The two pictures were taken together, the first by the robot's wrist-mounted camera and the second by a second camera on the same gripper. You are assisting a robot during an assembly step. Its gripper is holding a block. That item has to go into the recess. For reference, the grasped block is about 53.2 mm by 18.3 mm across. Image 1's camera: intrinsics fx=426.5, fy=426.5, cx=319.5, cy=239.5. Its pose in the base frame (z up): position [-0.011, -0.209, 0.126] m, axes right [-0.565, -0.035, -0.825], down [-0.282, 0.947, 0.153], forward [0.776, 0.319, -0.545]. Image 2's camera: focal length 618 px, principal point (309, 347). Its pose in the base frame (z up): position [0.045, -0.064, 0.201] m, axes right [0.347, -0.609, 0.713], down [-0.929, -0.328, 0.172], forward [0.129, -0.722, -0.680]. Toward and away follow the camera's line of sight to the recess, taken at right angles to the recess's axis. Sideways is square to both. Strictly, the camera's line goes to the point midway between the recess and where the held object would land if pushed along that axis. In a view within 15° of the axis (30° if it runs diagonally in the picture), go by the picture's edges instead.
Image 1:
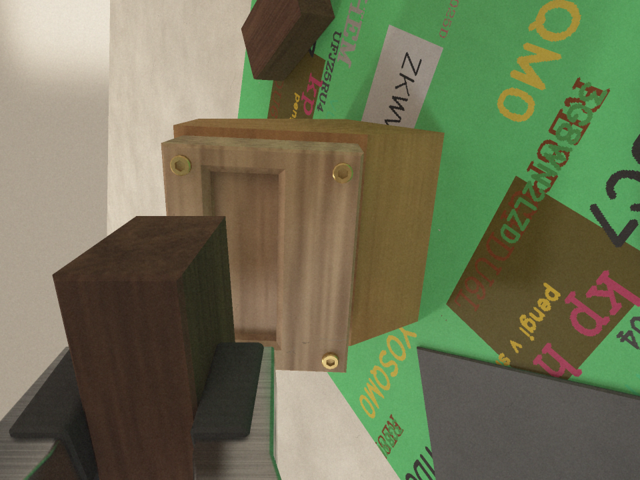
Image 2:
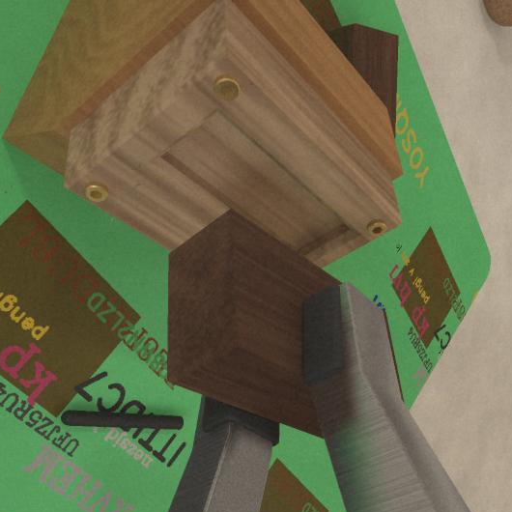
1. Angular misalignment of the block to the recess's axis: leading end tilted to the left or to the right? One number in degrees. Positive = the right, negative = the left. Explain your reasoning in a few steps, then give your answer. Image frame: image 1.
Leading end at (194, 327)
30 mm back along its center line: (143, 424)
If it were straight, that would be at (143, 424)
The difference has a component of 0.0 px to the right
At about 6.3 px/mm, that's 0.0 / 6.3 = 0.0 mm
Its rear end leans asin(0.0 / 30) = 0° that way
=> 0

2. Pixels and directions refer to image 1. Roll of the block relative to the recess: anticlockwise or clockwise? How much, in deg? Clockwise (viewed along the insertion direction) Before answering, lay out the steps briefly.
Across its leading end, its midline runs from (157, 327) to (231, 327)
Matched to the recess, that would run from (157, 325) to (231, 328)
So it's rolled about 3° anticlockwise
=> Anticlockwise, 3°

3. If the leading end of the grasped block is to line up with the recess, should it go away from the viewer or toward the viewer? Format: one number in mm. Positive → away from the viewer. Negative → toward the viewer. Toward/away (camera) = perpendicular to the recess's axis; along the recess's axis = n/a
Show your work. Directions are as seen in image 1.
Image 1: leading end at (194, 327), recess at (244, 265)
Image 2: leading end at (287, 283), recess at (264, 202)
Let g be the gap along the axis, d the offset away from image 1's camera, and s the offset to the right in image 1
s ≈ -4.7 mm
In image 1 it looks 17.3 mm out along the axis: 0.42 g + 0.91 d + 0.04 s = 17.3
In image 2 it looks 18.3 mm out along the axis: 0.72 g - 0.67 d + 0.15 s = 18.3
Solving: g = 31.0 mm, d = 4.9 mm
=> -4.9

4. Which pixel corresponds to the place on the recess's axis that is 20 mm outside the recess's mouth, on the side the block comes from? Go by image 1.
(231, 296)

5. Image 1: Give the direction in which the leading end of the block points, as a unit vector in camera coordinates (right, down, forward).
[0.00, -0.34, 0.94]

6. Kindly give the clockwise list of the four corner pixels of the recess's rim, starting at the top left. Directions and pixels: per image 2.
(159, 162), (217, 118), (352, 234), (299, 264)

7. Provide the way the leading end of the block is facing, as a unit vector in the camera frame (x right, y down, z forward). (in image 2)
[-0.11, -0.86, 0.50]

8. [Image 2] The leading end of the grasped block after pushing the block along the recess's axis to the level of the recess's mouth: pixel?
(276, 184)

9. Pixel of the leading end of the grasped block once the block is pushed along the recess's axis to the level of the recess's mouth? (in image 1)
(223, 271)
